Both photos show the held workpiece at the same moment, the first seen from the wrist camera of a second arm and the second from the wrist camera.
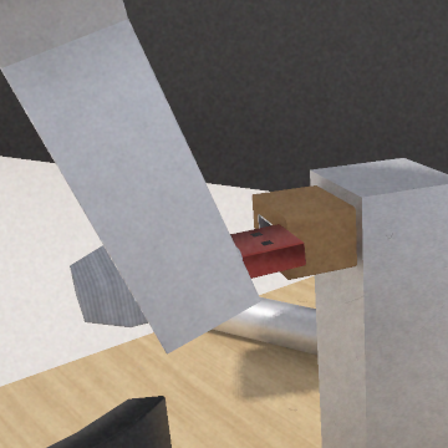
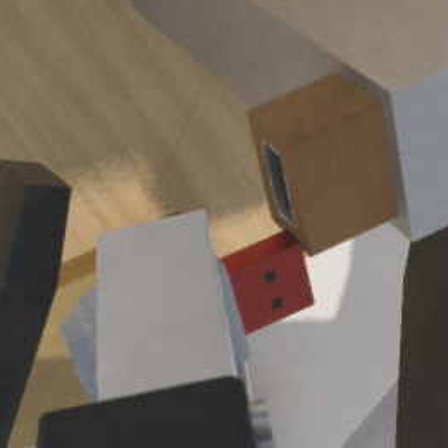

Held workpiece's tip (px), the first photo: (292, 243)
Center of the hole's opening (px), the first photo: (269, 235)
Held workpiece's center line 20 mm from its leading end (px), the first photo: (182, 269)
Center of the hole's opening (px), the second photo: (279, 184)
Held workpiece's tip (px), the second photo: (302, 266)
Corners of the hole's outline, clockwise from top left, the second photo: (262, 140), (279, 155), (295, 227), (278, 210)
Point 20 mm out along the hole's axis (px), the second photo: (153, 241)
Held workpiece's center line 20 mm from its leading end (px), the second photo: (178, 321)
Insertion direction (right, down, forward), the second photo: [0.91, -0.41, 0.12]
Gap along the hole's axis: 0 mm
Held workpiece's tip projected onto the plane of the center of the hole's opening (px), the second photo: (303, 265)
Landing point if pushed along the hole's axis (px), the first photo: (294, 243)

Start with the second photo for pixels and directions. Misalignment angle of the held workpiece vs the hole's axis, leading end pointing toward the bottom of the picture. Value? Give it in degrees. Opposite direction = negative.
1

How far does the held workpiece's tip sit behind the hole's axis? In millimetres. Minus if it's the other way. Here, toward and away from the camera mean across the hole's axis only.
7

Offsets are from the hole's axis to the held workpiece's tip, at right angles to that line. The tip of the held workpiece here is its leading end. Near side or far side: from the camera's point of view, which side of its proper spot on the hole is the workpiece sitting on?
Far side

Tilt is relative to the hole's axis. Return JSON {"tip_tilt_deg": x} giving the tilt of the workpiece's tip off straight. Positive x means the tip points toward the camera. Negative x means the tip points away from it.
{"tip_tilt_deg": 2}
